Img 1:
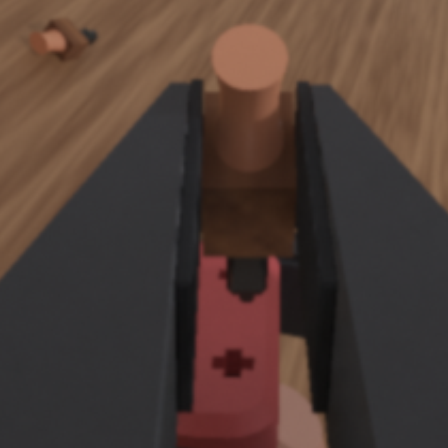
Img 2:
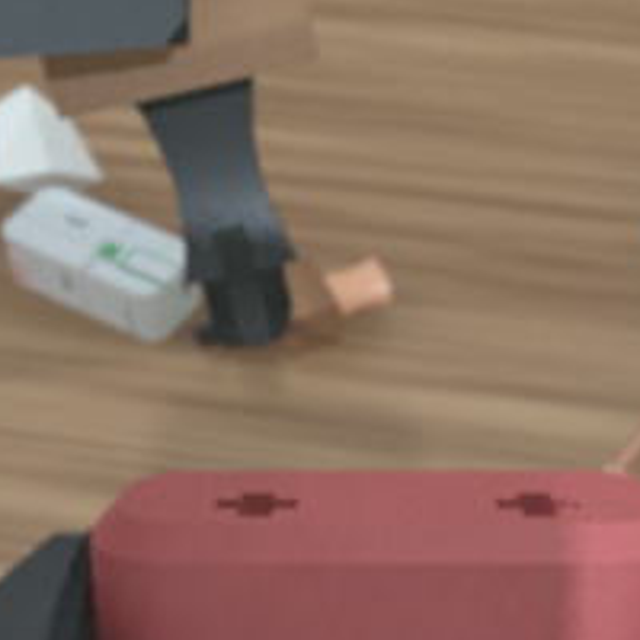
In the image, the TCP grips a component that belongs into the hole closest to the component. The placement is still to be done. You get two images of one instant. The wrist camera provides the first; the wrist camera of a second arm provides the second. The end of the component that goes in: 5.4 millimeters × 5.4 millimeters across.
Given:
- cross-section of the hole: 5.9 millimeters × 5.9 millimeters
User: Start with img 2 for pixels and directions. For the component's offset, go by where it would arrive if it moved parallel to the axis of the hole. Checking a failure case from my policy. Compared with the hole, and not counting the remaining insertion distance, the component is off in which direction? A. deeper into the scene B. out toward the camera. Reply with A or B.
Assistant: B

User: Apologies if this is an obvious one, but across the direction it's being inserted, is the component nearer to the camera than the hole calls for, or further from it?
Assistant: nearer

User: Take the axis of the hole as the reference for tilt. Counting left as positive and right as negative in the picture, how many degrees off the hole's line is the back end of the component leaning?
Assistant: 13.1°

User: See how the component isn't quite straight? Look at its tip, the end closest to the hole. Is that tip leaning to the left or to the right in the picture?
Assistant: Right

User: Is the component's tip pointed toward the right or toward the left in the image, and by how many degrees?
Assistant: Toward the right, 13.1°
